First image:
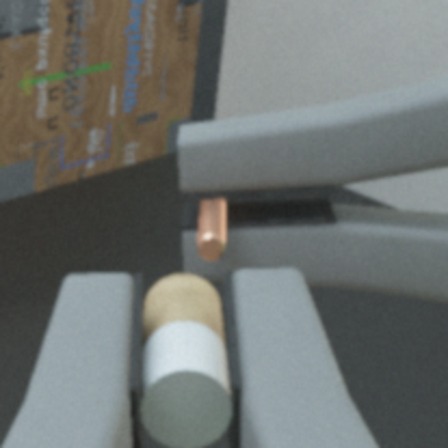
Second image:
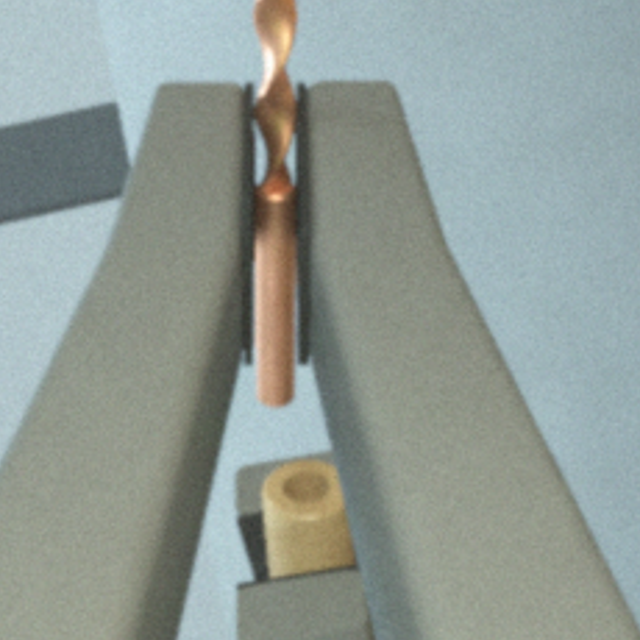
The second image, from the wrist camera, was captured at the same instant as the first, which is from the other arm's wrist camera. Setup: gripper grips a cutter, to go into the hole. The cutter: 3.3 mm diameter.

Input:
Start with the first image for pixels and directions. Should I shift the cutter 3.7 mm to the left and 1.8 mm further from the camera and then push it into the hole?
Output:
No. Swing the cutter's tail end 2° to the left and 4° nearer to the camera, pivoting on its leading end. Then make that move, and push it straight in.
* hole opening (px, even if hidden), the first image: (182, 308)
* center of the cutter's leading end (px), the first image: (211, 247)
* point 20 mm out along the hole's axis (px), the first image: (180, 246)
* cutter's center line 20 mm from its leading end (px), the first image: (212, 206)
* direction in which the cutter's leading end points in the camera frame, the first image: [-0.06, 0.40, -0.91]
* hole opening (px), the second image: (305, 486)
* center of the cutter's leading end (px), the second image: (276, 398)
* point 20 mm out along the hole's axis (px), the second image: (292, 312)
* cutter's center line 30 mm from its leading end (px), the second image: (275, 96)
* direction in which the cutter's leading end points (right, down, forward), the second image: [0.03, 0.82, 0.56]
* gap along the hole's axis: 13.7 mm
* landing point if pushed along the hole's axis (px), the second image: (286, 515)
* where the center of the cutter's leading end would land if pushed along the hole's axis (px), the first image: (215, 290)
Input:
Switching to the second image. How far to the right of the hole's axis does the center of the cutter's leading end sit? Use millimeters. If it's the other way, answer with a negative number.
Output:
-2.0
